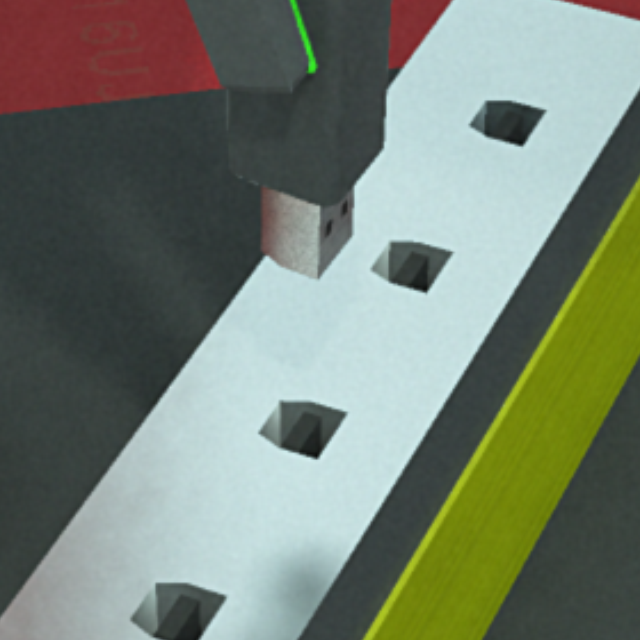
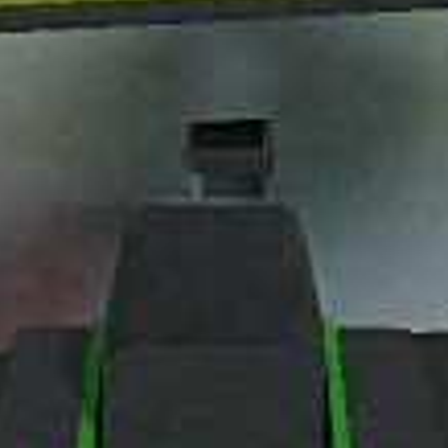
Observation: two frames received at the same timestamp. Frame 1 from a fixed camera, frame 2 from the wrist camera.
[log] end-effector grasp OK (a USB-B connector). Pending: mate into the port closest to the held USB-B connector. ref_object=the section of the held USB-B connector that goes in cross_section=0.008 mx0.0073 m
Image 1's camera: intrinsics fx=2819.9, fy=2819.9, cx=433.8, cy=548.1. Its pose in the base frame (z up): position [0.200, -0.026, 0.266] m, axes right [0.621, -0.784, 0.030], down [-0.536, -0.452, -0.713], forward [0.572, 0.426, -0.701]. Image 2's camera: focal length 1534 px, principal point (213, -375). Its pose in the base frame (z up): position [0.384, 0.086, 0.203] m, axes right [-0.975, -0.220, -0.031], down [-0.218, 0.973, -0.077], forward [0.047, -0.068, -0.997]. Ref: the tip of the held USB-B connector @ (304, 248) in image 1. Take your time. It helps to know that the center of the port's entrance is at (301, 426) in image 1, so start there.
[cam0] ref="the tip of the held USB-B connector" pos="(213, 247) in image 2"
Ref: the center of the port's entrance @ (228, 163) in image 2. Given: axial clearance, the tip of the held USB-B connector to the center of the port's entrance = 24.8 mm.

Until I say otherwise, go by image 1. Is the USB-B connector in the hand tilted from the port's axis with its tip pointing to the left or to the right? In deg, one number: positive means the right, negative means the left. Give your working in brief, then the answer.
Tip at (304, 248)
30 mm back along its center line: (310, 15)
If it were straight, that would be at (303, 7)
The difference has a component of 6.2 px to the right
At about 10.24 px/mm, that's 6.2 / 10.24 = 0.6 mm
Its rear end leans asin(0.6 / 30) = 1° that way, so its tip points to the left
Answer: -1

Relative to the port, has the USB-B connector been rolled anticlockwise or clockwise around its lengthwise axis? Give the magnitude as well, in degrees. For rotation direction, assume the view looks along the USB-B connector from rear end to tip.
3 deg clockwise

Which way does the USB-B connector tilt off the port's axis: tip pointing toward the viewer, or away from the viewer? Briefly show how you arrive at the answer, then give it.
Tip at (304, 248)
30 mm back along its center line: (310, 15)
If it were straight, that would be at (303, 7)
The difference has a component of 8.0 px toward the viewer
At about 5.79 px/mm, that's 8.0 / 5.79 = 1.4 mm
Its rear end leans asin(1.4 / 30) = 3° that way, so its tip points away from the viewer
Answer: away
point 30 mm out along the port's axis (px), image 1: (300, 211)
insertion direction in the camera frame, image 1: [-0.03, 0.71, 0.70]
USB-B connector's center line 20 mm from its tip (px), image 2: (213, 335)
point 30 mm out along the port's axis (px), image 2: (219, 272)
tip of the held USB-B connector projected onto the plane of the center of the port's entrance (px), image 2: (221, 161)
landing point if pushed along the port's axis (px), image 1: (304, 423)
